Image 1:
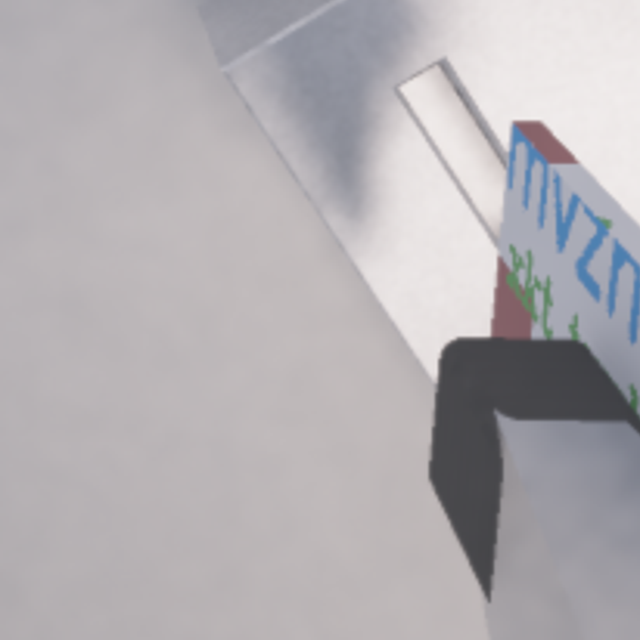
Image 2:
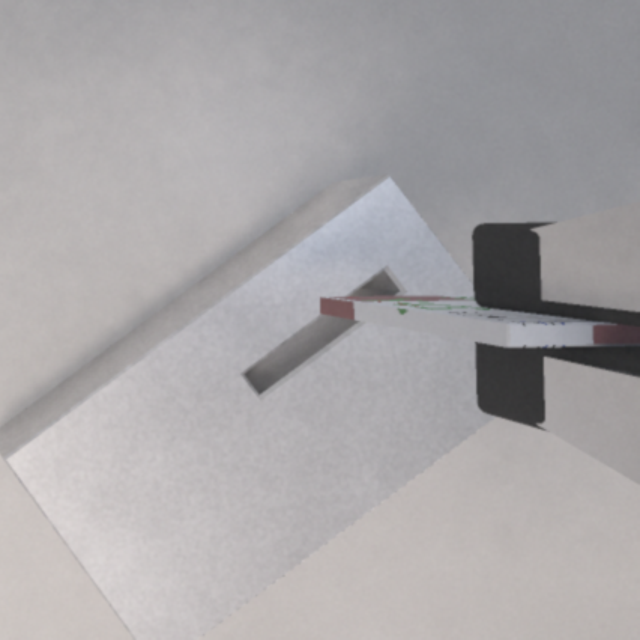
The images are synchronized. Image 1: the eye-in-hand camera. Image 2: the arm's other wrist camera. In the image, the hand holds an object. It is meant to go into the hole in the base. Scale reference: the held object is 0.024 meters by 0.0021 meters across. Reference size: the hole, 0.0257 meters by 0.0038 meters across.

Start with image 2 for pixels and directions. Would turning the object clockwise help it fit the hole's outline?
No.
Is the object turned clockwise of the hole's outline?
Yes.
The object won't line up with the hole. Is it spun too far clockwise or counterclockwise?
It's spun 35° too far clockwise.
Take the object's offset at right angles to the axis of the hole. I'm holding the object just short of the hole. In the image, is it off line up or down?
up
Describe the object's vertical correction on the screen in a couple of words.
Move it down
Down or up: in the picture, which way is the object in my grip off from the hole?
up
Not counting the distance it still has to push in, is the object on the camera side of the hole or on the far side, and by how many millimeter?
On the far side, 1.3 mm.
